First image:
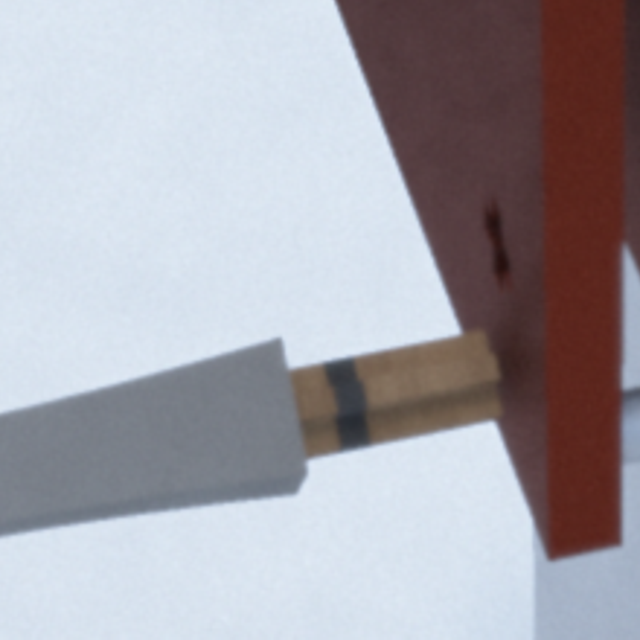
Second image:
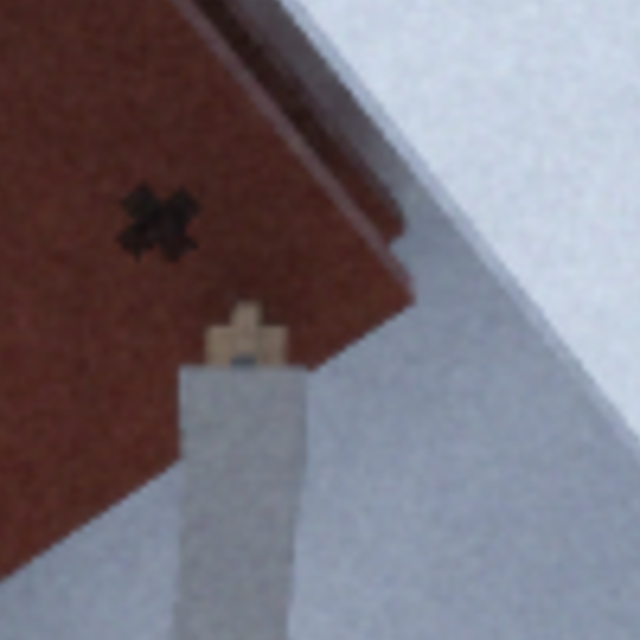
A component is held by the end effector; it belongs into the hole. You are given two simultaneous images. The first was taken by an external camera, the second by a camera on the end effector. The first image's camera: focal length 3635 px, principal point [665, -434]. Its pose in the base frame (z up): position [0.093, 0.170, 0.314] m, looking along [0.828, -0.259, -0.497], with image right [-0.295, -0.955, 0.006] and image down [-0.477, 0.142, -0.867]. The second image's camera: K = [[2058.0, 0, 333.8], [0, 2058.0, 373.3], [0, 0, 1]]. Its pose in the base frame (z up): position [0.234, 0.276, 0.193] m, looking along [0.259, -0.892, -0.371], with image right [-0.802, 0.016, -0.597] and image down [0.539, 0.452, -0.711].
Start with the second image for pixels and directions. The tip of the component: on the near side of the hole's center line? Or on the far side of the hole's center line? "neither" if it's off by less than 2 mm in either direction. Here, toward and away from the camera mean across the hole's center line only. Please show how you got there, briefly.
The second image: tip at [247, 336], hole at [159, 225]
The first image: tip at [491, 374], hole at [497, 245]
Let g be the gap along the axis, d the offset away from the second image's camera, and s the offset to the right in the second image
s ≈ 8.0 mm
In the second image it looks 7.9 mm out along the axis: 0.39 g + 0.92 d - 0.06 s = 7.9
In the first image it looks 2.0 mm out along the axis: 0.98 g + 0.18 d - 0.02 s = 2.0
Solving: g = 0.6 mm, d = 8.9 mm
Answer: Far side
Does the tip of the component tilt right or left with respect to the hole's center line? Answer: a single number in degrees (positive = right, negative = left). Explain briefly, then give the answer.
Tip at [247, 336]
30 mm back along its center line: [237, 526]
If it were straight, that would be at [238, 526]
The difference has a component of 0.1 px left
At about 14.5 px/mm, that's 0.1 / 14.5 = 0.0 mm
Its rear end leans asin(0.0 / 30) = 0° that way
Answer: 0
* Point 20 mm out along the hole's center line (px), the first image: [210, 301]
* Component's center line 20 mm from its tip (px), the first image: [211, 432]
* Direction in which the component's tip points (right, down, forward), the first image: [0.96, -0.14, 0.26]
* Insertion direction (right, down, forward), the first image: [0.96, -0.14, 0.26]
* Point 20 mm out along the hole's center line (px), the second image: [142, 333]
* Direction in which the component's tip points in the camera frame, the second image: [-0.02, -0.45, 0.89]
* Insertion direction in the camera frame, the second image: [-0.02, -0.45, 0.89]
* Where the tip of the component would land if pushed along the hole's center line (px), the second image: [247, 333]
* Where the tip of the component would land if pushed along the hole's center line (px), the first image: [499, 373]
